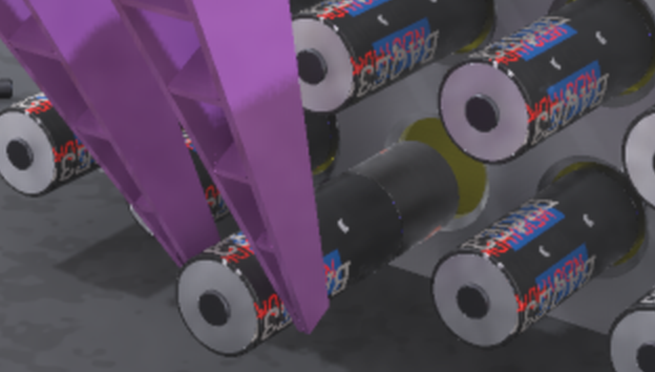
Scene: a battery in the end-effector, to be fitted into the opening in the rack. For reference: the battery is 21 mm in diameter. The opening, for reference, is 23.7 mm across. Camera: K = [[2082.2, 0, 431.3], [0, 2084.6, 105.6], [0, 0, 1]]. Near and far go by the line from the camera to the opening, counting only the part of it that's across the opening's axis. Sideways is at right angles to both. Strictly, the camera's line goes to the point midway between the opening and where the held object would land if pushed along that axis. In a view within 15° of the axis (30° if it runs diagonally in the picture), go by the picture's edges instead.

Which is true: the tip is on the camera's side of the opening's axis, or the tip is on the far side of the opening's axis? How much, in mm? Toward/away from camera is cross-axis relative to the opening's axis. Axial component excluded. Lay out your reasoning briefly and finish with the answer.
Tip at [419, 185], opening at [435, 171]
Gap along the axis ≈ 8.5 mm
Pushed straight in, it lands at [440, 173]
Its miss has a component of 3.8 px towards the camera
Scale that way ≈ 3.55 px/mm
Offset = 3.8 / 3.55 = 1.1 mm
=> camera's side, 1.1 mm
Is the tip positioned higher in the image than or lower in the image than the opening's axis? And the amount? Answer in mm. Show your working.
Tip at [419, 185], opening at [435, 171]
Gap along the axis ≈ 8.5 mm
Pushed straight in, it lands at [440, 173]
Its miss has a component of 4.0 px down in the image
Scale that way ≈ 4.56 px/mm
Offset = 4.0 / 4.56 = 0.9 mm
=> lower, 0.9 mm
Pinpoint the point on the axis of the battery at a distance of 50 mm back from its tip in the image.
[280, 269]
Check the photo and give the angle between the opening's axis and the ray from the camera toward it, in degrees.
39°
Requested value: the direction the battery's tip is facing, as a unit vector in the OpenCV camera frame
[0.54, -0.30, 0.78]
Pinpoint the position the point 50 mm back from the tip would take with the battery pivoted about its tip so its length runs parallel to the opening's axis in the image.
[281, 269]
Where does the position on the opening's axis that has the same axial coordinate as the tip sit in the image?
[413, 184]
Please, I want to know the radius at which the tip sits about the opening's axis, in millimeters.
1.4 mm
